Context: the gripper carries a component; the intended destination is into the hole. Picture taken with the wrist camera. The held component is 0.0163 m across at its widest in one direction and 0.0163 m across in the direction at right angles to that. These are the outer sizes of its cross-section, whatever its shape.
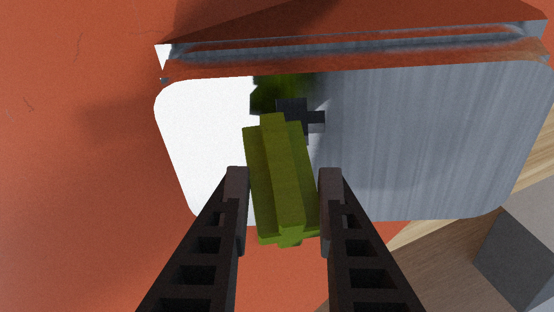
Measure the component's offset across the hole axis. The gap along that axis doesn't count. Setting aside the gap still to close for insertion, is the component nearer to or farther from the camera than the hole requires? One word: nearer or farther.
nearer

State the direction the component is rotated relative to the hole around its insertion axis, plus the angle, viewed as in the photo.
clockwise, 5°

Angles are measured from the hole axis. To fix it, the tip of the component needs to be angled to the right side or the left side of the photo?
It needs to be angled to the right side.

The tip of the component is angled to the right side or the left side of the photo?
It is angled to the left side.

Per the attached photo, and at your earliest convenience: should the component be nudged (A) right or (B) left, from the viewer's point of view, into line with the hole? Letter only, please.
A

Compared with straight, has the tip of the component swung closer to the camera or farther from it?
closer
